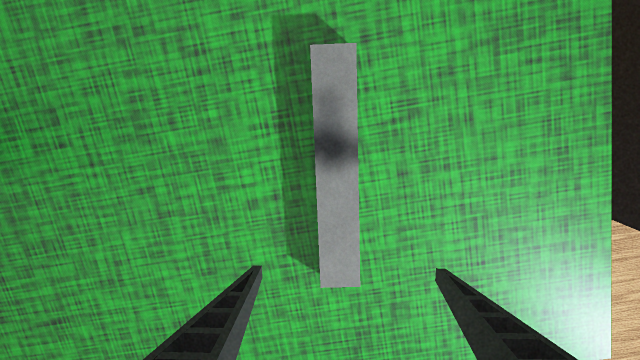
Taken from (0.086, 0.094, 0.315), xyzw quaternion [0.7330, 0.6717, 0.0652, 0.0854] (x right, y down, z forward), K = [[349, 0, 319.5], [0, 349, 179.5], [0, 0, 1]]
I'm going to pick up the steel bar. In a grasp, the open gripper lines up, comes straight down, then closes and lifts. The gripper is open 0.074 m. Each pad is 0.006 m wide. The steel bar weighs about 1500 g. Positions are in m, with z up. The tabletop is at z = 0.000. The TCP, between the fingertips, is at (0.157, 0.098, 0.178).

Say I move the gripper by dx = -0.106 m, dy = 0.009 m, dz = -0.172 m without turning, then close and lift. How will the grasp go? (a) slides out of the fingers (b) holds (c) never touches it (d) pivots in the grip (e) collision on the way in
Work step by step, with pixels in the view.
Open fingertips: (293, 60) and (381, 61)
Their height above the table: 0.006 m
Way in: clear.
The fingers overlap it by 0.019 m from their tips.
Width at the pads: 0.036 m
Once gripped, the pads press on it head-on.
Weight: about 1500 g
Center of mass: (336, 171), 0.094 m horizontally from the middle of where it's gripped
That's more twist than the pads can resist.
Answer: d
